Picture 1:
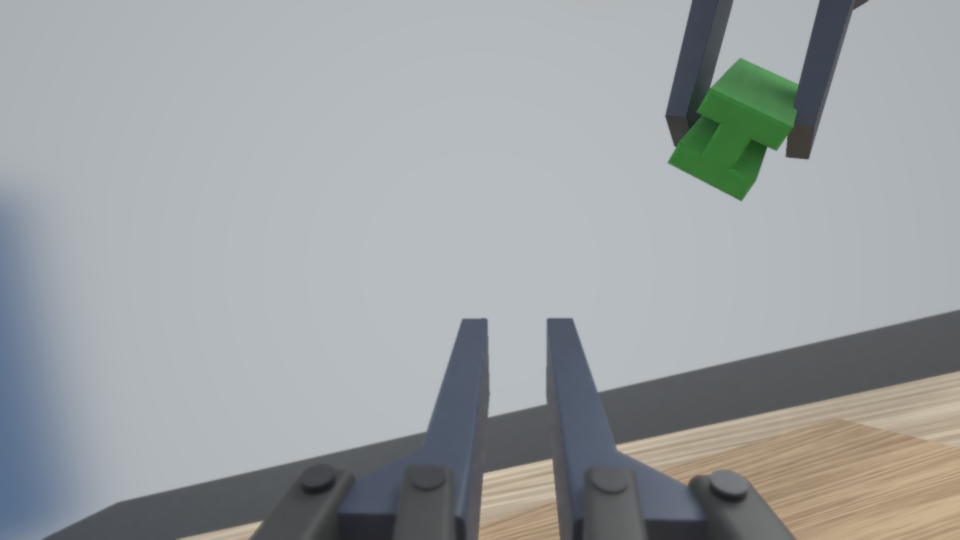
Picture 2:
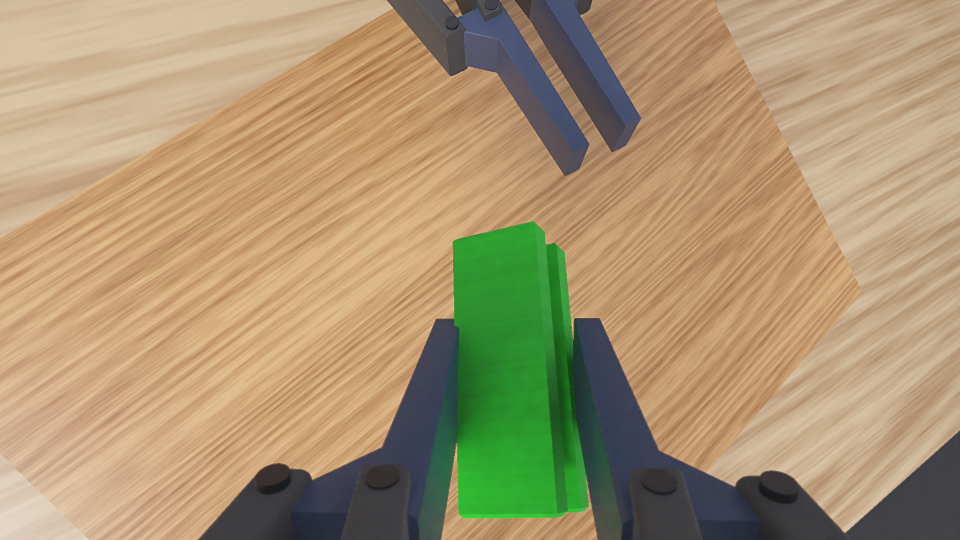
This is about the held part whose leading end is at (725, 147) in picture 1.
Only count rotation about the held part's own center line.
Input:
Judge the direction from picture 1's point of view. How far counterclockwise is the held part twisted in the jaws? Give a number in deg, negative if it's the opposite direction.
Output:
-23
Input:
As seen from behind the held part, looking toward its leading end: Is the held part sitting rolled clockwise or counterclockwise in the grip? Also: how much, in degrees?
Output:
counterclockwise, 23°
